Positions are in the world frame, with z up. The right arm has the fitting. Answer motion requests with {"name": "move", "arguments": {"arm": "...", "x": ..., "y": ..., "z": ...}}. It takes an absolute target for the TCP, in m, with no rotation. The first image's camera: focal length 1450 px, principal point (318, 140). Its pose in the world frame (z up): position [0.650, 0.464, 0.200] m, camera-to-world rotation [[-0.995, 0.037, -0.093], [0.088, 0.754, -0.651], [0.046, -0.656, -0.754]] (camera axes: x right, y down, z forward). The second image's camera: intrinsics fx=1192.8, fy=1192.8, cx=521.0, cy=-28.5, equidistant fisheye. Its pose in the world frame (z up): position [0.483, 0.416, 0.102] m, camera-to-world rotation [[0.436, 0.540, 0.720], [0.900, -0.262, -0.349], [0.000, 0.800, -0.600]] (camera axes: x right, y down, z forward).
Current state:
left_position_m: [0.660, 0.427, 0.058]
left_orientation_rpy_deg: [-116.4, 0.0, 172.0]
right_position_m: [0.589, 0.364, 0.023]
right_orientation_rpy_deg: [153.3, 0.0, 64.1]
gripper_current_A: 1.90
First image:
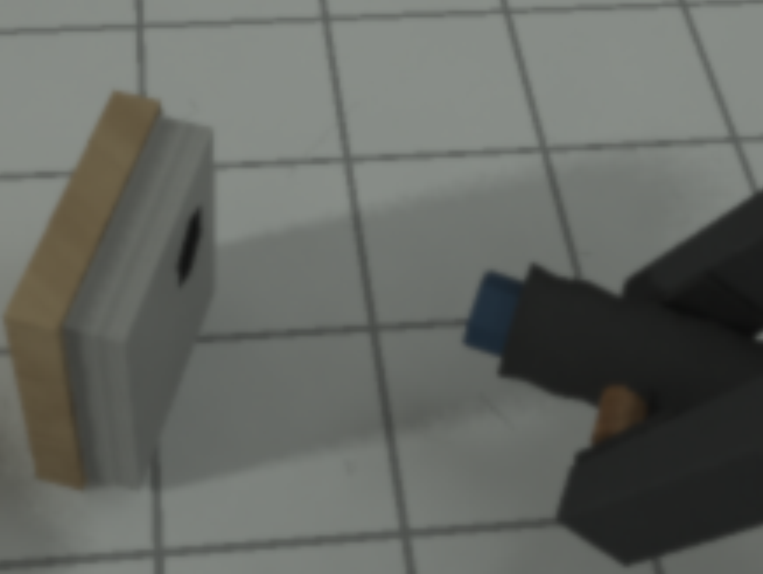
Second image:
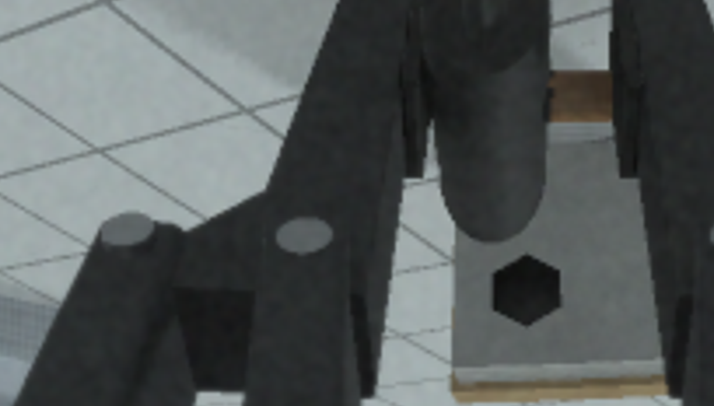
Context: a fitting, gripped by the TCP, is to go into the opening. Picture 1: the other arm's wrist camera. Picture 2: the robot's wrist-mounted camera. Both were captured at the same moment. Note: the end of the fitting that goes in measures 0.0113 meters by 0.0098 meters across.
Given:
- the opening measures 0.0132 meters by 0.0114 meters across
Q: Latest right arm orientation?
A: [153.3, 0.0, 64.1]
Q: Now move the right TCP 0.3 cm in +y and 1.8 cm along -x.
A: {"name": "move", "arguments": {"arm": "right", "x": 0.571, "y": 0.367, "z": 0.023}}
